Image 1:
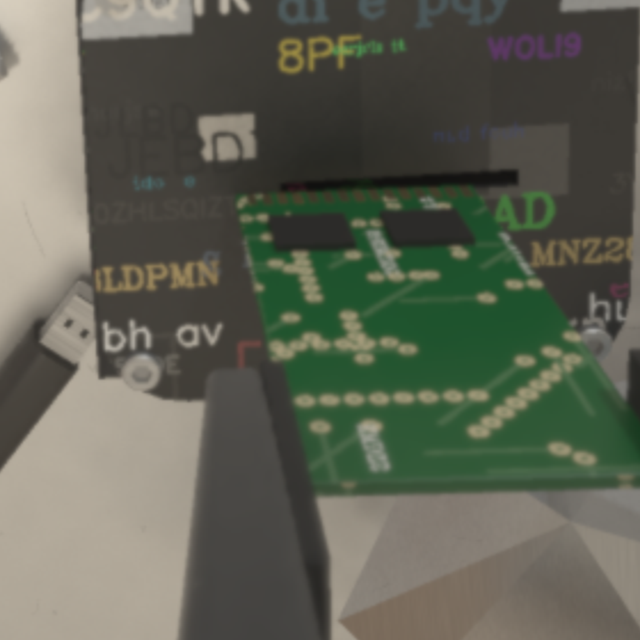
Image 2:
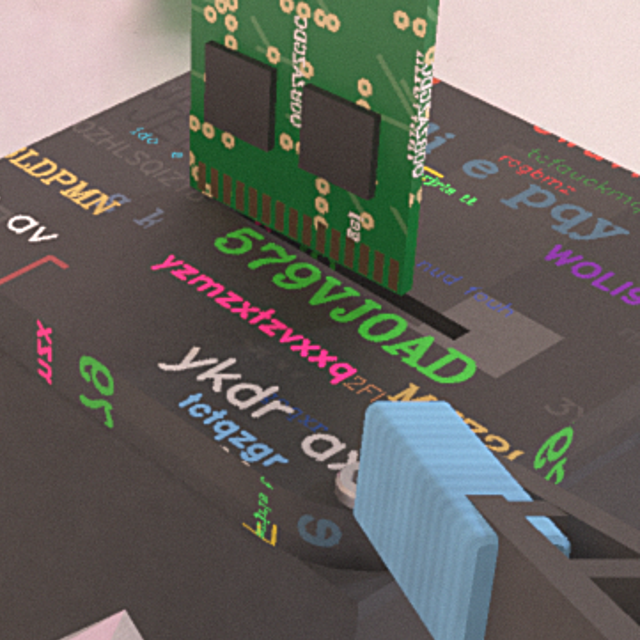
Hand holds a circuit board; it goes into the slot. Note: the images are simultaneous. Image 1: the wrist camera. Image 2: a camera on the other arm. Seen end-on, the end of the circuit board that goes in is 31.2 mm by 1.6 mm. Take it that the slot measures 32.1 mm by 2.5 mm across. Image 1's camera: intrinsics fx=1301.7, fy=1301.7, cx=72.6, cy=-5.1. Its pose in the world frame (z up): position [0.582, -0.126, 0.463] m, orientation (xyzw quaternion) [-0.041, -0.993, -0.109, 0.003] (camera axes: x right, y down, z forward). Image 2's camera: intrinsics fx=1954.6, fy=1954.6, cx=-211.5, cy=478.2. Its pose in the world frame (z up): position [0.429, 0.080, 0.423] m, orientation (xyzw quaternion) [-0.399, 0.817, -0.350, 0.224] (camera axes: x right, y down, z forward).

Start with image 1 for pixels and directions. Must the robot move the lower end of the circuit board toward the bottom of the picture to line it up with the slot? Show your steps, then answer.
Tip at [352, 195], slot at [399, 184]
Gap along the axis ≈ 1.0 mm
Pushed straight in, it lands at [351, 192]
Its miss has a component of 8.1 px toward the bottom of the picture
Scale that way ≈ 7.04 px/mm
Offset = 8.1 / 7.04 = 1.2 mm
=> no
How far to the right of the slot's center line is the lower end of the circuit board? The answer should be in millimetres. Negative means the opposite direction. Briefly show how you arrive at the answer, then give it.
Tip at [352, 195], slot at [399, 184]
Gap along the axis ≈ 1.0 mm
Pushed straight in, it lands at [351, 192]
Its miss has a component of 47.6 px to the left
Scale that way ≈ 7.42 px/mm
Offset = 47.6 / 7.42 = 6.4 mm
=> -6.4
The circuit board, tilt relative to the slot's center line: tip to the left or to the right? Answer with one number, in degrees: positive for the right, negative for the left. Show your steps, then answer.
Tip at [352, 195]
50 mm back along its center line: [441, 387]
If it were straight, that would be at [469, 385]
The difference has a component of 27.0 px to the left
At about 10.35 px/mm, that's 27.0 / 10.35 = 2.6 mm
Its back end leans asin(2.6 / 50) = 3° that way, so its tip points to the right
=> +3
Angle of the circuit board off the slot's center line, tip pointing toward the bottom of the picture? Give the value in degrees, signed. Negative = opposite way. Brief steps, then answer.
Tip at [352, 195]
50 mm back along its center line: [441, 387]
If it were straight, that would be at [469, 385]
The difference has a component of 2.0 px toward the bottom of the picture
At about 9.49 px/mm, that's 2.0 / 9.49 = 0.2 mm
Its back end leans asin(0.2 / 50) = 0° that way
=> 0
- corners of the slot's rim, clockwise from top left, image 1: [279, 182], [518, 168], [518, 186], [280, 200]
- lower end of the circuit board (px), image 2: [295, 236]
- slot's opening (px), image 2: [344, 267]
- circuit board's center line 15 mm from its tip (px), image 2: [301, 113]
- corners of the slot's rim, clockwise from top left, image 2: [228, 208], [245, 200], [471, 330], [453, 340]
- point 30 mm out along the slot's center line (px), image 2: [374, 11]
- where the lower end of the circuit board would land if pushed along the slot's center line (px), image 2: [294, 243]
